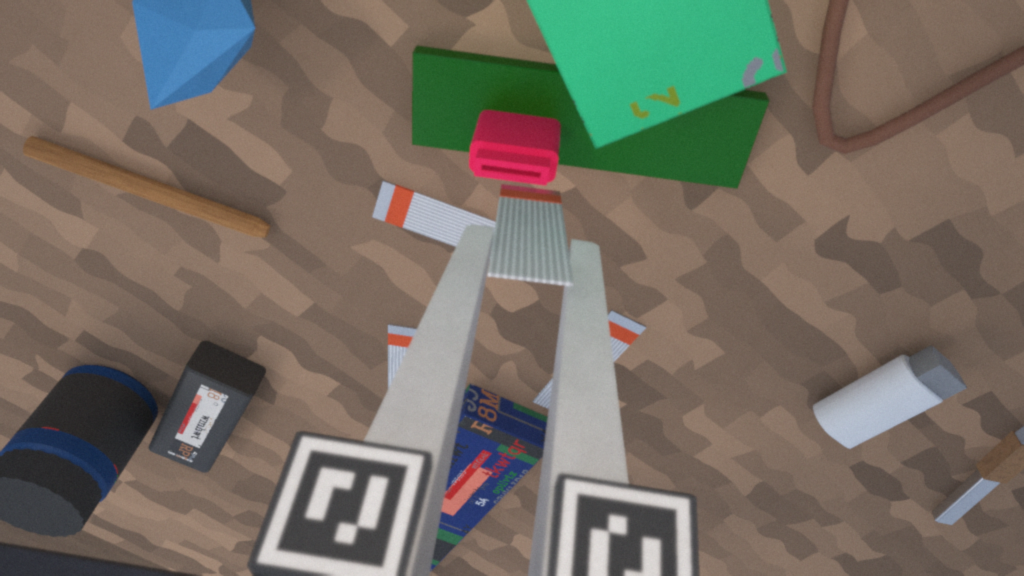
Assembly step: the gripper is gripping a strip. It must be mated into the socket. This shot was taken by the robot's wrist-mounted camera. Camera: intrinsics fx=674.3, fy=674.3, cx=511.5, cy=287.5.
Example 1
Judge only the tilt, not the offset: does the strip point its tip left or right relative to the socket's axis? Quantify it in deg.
left, 1.6 degrees
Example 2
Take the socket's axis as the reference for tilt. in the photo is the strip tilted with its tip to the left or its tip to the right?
left
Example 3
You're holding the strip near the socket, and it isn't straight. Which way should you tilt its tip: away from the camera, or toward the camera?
toward
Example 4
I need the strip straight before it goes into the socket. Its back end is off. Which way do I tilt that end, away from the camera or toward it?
Away from the camera.
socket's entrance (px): (511, 171)
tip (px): (530, 189)
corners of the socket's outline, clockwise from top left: (482, 165), (540, 173), (540, 178), (482, 170)
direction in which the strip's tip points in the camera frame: [0.02, -0.40, 0.92]
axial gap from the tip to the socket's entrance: 7 mm
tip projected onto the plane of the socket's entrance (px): (532, 174)
